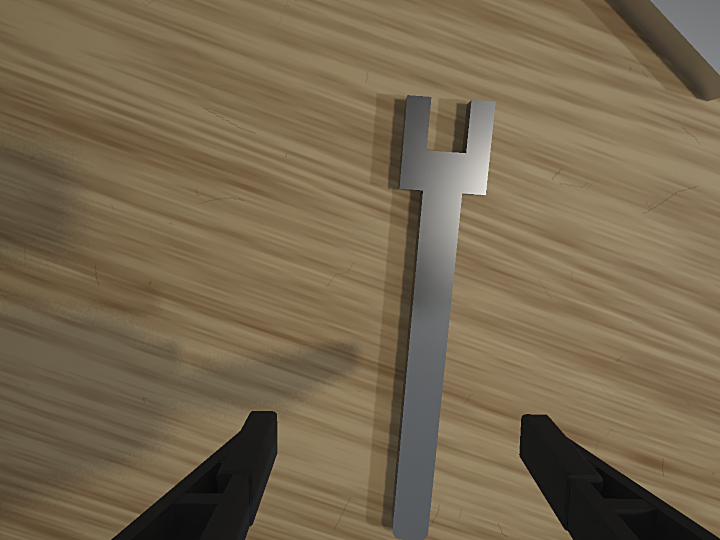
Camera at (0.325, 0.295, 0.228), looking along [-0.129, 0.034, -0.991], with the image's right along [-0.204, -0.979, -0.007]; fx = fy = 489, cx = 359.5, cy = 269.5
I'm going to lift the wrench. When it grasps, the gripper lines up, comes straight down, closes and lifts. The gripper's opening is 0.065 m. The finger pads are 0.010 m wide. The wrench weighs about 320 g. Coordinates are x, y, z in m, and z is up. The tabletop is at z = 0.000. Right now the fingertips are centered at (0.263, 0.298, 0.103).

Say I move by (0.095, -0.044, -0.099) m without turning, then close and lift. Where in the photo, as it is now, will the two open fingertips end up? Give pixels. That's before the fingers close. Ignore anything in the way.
(364, 111) and (512, 112)

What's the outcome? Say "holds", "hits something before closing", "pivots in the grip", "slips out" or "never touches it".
pivots in the grip

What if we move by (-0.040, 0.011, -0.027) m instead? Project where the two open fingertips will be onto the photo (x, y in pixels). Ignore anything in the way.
(287, 512) and (482, 514)

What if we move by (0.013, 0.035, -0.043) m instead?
(194, 362) and (378, 364)
